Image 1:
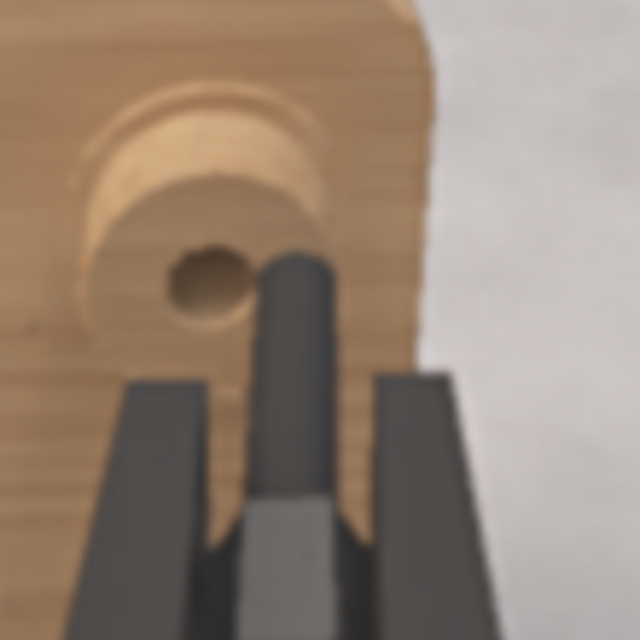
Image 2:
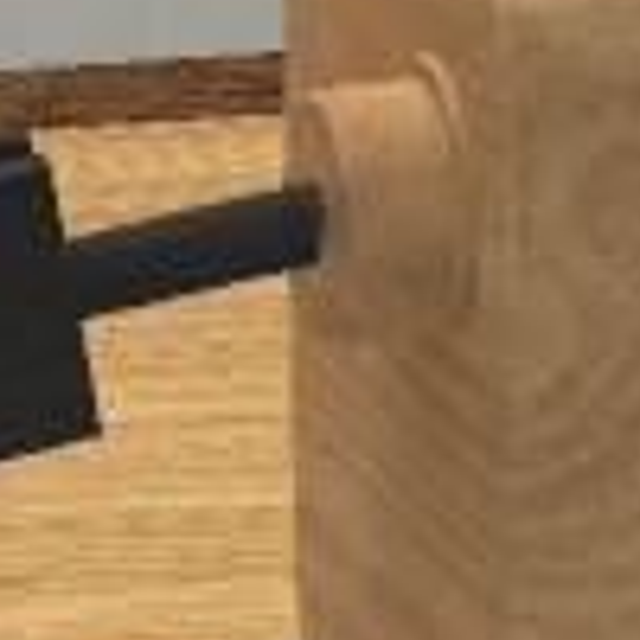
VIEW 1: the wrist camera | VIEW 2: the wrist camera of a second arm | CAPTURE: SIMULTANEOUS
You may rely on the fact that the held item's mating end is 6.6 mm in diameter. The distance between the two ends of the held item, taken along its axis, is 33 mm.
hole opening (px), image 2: (314, 220)

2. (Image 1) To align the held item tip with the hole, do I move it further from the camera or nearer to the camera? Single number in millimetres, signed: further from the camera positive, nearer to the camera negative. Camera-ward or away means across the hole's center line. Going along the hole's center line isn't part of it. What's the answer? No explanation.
0.7
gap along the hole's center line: 2.3 mm

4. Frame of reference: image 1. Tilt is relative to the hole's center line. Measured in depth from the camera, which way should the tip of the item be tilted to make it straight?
Away from the camera

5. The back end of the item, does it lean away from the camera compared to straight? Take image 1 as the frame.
Yes
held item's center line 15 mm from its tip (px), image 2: (125, 267)
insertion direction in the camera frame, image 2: [0.99, -0.13, 0.09]
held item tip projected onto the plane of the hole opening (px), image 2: (336, 220)
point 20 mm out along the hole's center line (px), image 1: (214, 470)

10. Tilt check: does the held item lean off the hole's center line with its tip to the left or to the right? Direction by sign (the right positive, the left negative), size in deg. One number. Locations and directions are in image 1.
5.5

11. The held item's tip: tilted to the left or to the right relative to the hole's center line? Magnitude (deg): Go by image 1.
right, 5.5°
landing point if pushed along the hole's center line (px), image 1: (294, 267)
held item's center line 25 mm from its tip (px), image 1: (289, 576)
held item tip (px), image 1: (296, 285)
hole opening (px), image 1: (210, 286)
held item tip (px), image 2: (308, 223)
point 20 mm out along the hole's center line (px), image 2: (75, 248)

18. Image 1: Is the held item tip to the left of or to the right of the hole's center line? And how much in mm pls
right, 6.8 mm

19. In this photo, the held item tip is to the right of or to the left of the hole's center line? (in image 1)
right

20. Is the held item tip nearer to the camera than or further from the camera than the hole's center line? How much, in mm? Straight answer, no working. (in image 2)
nearer, 6.8 mm

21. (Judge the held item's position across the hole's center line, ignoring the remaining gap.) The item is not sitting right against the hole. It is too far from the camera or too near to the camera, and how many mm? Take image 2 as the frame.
Too near to the camera, by 6.8 mm.
